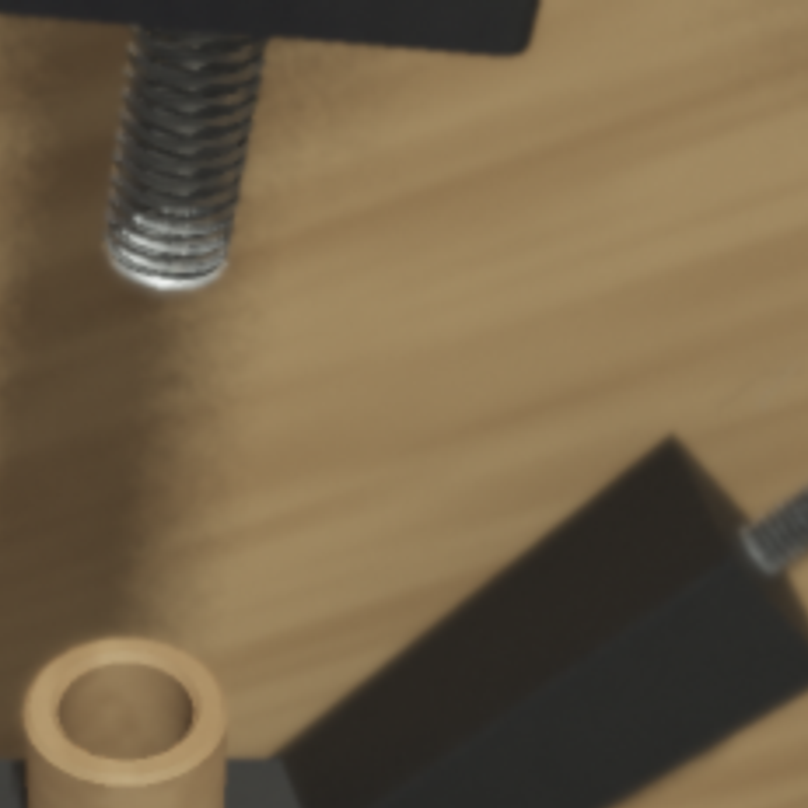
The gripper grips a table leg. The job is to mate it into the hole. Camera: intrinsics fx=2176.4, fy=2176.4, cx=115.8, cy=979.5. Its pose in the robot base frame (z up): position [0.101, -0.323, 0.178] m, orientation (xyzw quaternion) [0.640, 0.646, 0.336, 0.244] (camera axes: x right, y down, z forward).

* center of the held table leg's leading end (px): [164, 254]
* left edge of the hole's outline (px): [57, 704]
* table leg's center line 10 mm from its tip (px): [198, 46]
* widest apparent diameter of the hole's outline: 136 px
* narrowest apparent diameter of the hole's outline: 97 px
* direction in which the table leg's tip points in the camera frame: [-0.13, 0.62, 0.78]
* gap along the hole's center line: 27 mm
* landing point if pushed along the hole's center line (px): [157, 677]

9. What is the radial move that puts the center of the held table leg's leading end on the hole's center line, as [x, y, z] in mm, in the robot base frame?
[0.3, -2.0, 1.9]

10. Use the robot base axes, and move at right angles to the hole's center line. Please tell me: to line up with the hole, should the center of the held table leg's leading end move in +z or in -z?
+z

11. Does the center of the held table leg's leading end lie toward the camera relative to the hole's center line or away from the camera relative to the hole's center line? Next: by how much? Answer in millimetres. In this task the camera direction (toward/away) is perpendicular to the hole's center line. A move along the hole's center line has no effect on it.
away, 2 mm

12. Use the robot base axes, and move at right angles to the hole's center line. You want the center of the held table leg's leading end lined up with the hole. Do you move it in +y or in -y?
-y

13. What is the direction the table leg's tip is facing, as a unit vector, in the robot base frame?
[1.00, -0.06, -0.06]
